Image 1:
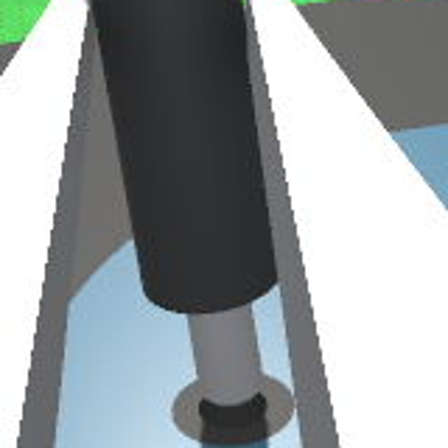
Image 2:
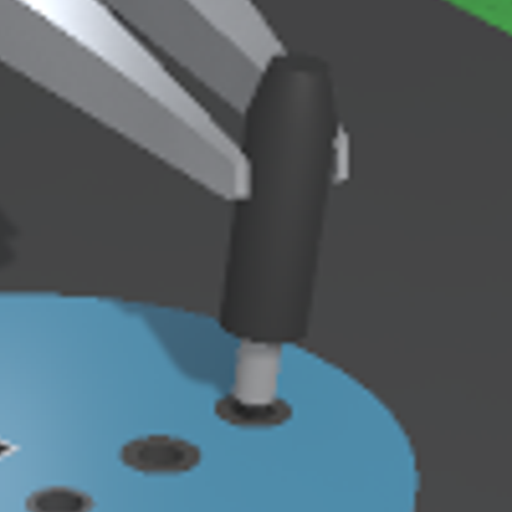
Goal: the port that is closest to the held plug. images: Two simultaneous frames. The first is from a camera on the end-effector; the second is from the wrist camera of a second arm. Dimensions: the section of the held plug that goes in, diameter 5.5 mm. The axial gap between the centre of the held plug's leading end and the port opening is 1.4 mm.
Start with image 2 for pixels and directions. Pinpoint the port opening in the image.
(253, 410)

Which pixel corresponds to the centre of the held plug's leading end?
(253, 401)

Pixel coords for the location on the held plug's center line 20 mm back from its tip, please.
(272, 263)

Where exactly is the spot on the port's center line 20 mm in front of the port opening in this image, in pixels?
(261, 273)

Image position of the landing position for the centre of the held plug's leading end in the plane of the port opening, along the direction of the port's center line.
(252, 410)

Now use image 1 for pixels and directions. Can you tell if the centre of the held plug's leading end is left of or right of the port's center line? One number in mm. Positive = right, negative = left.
0.1

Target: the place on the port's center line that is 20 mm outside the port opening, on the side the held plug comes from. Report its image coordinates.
(214, 187)

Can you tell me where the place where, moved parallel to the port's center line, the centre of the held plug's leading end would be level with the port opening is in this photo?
(234, 407)

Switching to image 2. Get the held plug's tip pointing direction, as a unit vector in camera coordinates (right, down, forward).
[-0.16, 0.91, 0.38]

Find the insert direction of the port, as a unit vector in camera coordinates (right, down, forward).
[-0.10, 0.91, 0.41]

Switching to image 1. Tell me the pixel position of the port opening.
(233, 407)

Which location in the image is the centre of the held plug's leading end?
(232, 392)

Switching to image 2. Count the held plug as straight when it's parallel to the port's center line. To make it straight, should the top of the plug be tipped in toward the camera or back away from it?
It should be tipped 2 degrees in toward the camera.

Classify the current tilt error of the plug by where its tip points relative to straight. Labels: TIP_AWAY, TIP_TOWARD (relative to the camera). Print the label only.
TIP_TOWARD
